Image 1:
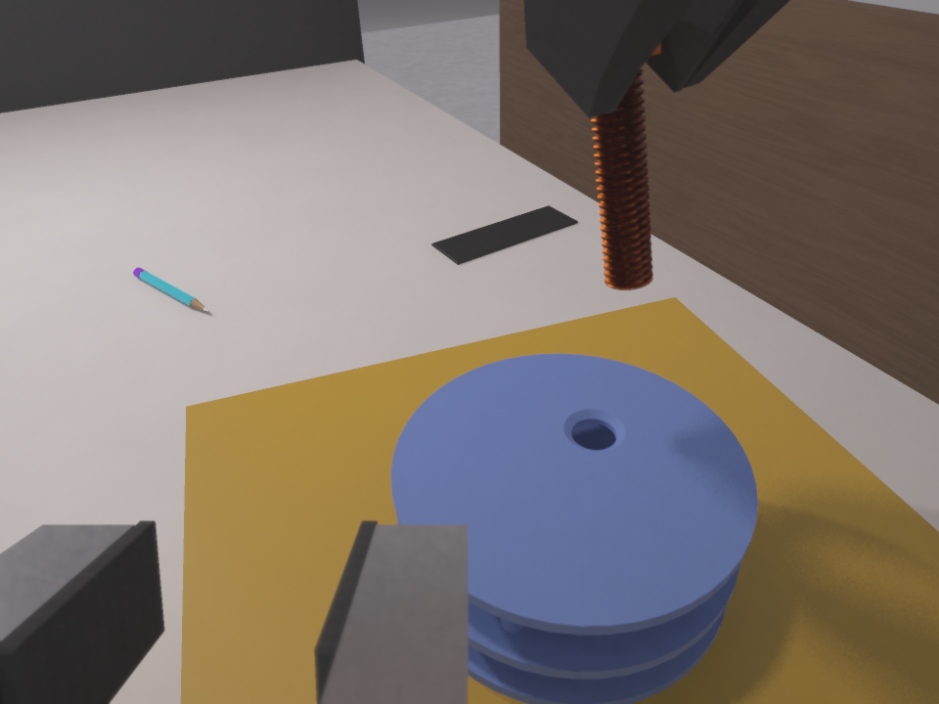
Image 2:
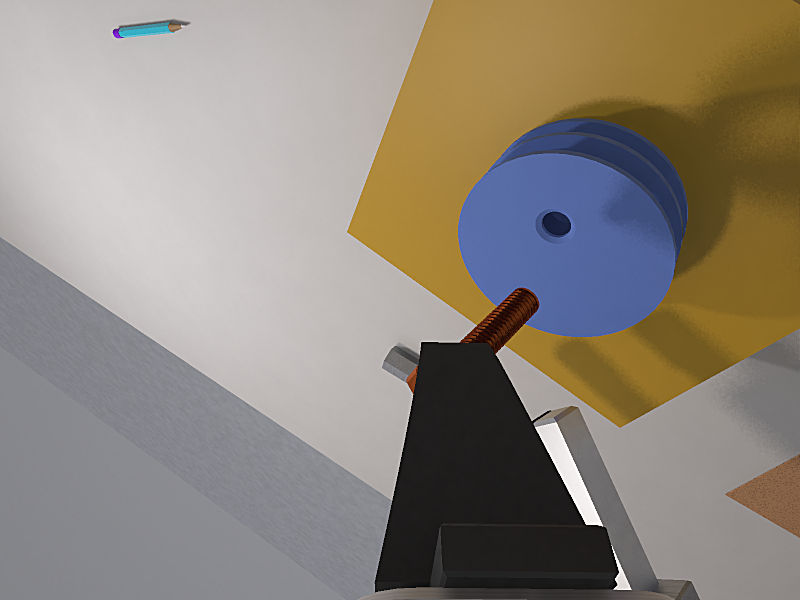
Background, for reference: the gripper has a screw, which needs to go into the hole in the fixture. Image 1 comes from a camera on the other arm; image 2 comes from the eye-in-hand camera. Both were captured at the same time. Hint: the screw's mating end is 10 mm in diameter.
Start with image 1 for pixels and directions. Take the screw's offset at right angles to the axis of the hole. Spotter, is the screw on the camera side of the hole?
Yes
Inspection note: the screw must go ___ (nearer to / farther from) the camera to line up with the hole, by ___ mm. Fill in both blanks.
Farther from, 2 mm
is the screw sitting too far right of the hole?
yes
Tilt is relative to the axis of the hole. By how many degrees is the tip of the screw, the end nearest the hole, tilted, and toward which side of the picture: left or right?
10° to the right
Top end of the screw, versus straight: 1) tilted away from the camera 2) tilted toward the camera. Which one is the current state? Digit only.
1
